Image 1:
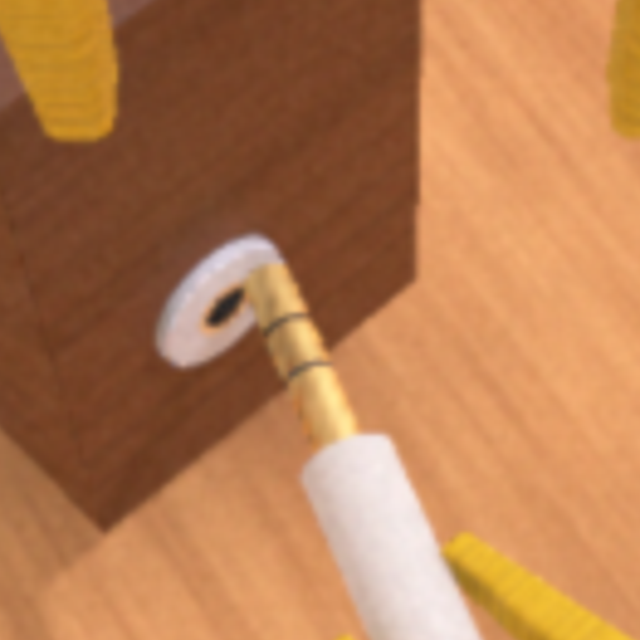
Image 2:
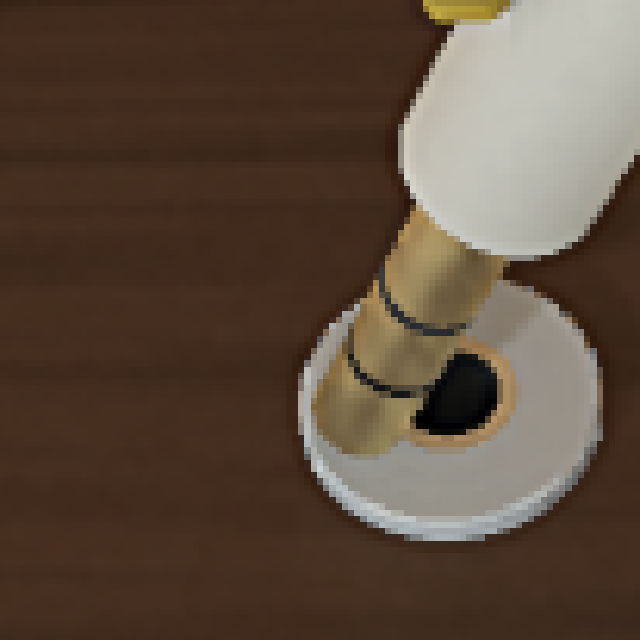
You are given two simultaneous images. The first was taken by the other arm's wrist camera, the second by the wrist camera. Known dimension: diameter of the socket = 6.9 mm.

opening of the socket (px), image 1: (225, 307)
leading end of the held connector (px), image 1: (263, 273)
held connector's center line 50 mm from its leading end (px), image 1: (406, 599)
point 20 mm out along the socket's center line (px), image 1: (328, 405)
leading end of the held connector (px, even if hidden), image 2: (354, 421)
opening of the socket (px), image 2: (449, 393)
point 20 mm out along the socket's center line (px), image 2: (427, 209)
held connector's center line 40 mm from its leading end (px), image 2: (561, 63)
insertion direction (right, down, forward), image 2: [0.00, 0.55, 0.83]
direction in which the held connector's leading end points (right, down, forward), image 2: [-0.37, 0.49, 0.79]
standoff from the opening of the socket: 1.0 mm
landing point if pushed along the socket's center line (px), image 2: (356, 429)
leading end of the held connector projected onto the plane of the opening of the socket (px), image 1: (258, 269)
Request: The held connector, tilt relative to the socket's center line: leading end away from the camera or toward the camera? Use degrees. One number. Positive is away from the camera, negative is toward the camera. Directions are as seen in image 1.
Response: 9
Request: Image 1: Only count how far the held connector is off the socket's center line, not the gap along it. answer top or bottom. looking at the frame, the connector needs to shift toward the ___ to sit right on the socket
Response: bottom
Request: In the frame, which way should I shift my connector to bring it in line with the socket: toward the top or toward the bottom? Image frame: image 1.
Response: bottom
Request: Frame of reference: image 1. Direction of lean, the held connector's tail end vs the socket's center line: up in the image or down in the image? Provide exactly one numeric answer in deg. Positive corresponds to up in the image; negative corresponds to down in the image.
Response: -20
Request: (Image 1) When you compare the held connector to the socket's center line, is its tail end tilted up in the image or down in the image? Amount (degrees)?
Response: down, 20°
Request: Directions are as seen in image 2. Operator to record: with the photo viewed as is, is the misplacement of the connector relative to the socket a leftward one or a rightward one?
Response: Leftward
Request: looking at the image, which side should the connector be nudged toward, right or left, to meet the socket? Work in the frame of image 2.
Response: right
